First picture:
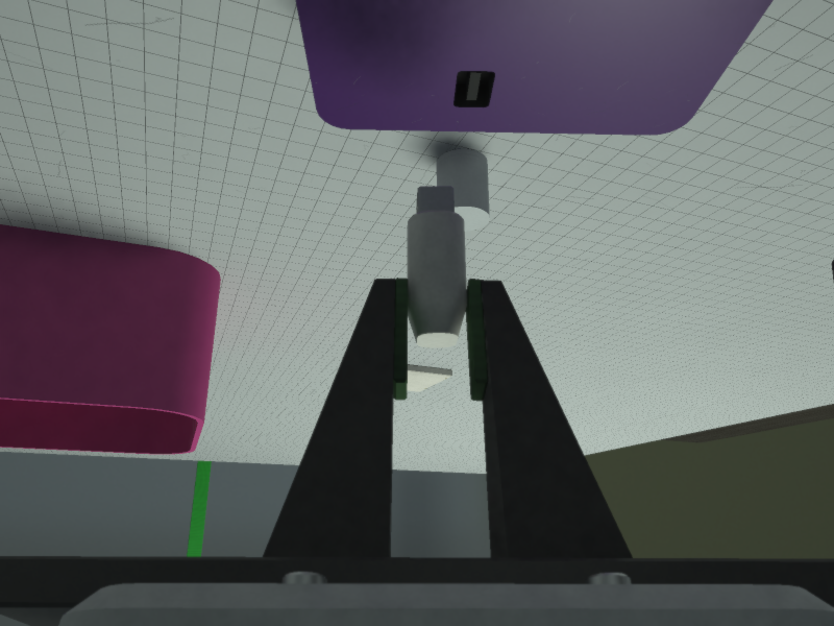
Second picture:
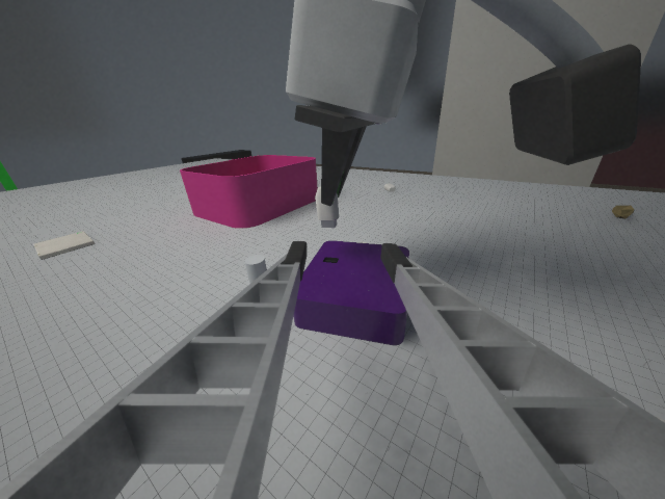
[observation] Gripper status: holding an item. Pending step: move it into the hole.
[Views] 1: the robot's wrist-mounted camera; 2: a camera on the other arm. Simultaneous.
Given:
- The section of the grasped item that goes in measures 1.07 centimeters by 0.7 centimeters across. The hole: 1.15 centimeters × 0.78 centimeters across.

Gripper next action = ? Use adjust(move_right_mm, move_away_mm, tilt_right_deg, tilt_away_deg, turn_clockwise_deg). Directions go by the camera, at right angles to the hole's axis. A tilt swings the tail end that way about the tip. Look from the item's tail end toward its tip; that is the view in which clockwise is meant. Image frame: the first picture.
adjust(8.5, -1.6, -1, -2, 0)
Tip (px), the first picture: (434, 198)
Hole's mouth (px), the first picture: (473, 89)
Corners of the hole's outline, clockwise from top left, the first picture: (457, 70), (496, 71), (488, 107), (452, 107)
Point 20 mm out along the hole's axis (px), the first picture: (476, 172)
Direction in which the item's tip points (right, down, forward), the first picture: [-0.01, -0.95, 0.30]
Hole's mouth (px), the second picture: (330, 260)
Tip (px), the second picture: (329, 226)
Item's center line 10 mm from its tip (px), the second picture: (328, 213)
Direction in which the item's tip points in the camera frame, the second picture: [0.09, 0.88, 0.46]
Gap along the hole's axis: 24.7 mm
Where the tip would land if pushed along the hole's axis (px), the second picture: (330, 254)
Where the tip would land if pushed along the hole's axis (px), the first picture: (433, 96)
